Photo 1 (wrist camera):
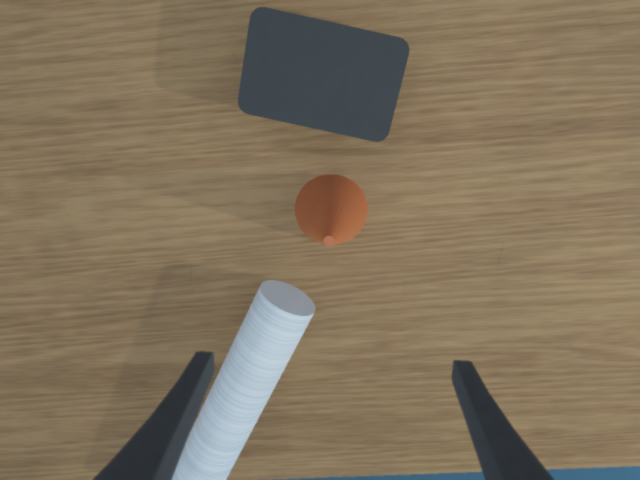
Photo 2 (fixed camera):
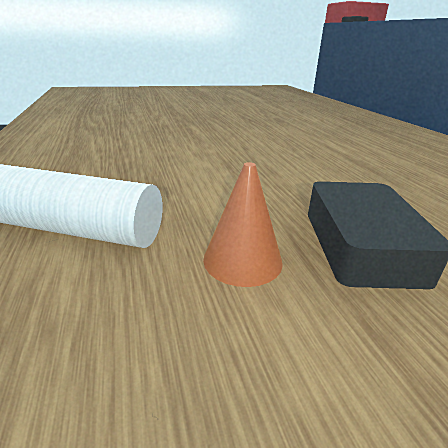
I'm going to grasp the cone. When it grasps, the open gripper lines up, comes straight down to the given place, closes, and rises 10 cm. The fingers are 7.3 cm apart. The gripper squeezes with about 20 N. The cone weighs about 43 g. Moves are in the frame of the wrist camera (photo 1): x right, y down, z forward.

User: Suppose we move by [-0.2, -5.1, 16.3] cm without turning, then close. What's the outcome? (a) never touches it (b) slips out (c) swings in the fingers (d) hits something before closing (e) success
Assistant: e
